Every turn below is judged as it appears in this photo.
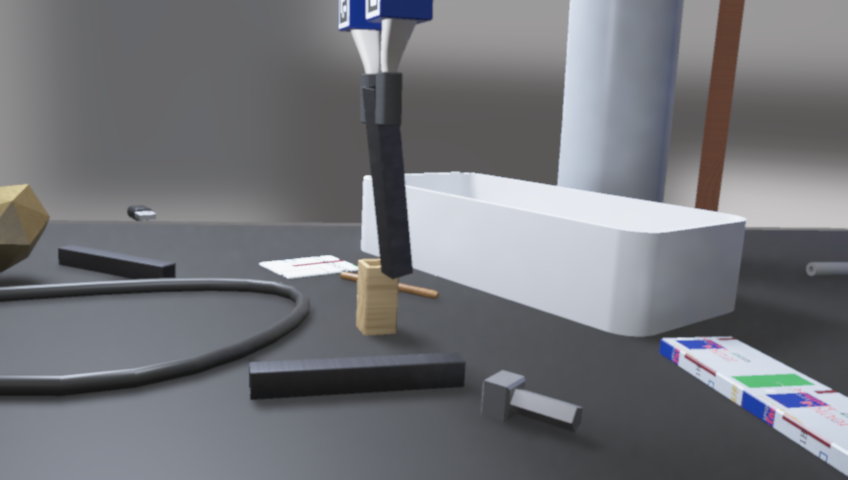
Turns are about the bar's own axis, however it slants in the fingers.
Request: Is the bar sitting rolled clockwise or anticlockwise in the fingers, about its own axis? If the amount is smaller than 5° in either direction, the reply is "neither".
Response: Anticlockwise
